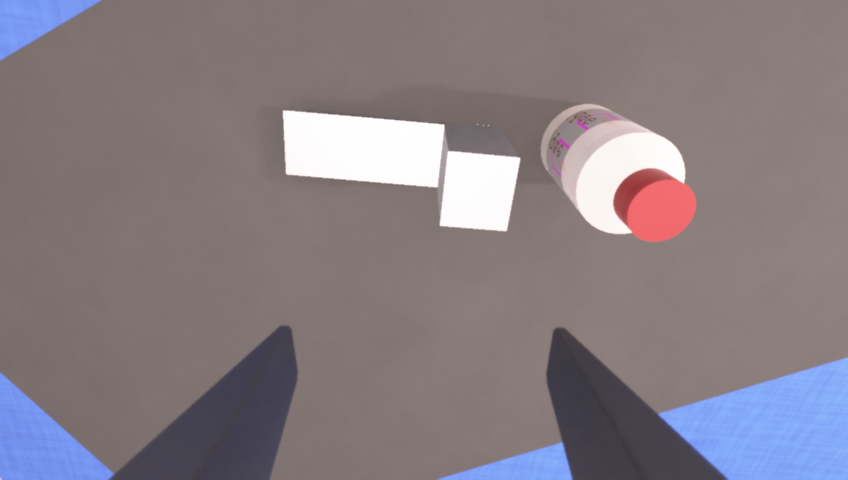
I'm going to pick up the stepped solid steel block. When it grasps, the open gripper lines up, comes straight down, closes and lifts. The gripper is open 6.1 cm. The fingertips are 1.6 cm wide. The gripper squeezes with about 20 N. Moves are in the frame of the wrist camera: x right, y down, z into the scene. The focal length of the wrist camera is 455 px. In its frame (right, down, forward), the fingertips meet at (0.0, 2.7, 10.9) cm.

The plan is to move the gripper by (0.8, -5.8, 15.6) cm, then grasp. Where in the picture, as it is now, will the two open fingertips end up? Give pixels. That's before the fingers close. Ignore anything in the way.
(385, 184) and (490, 185)

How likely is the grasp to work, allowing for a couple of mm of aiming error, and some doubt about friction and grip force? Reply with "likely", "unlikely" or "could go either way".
unlikely

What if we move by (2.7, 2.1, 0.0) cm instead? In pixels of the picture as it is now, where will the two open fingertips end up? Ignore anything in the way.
(407, 436) and (662, 438)

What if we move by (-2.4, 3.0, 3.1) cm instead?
(244, 425) and (443, 426)

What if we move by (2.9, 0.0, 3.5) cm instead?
(419, 323) and (611, 325)
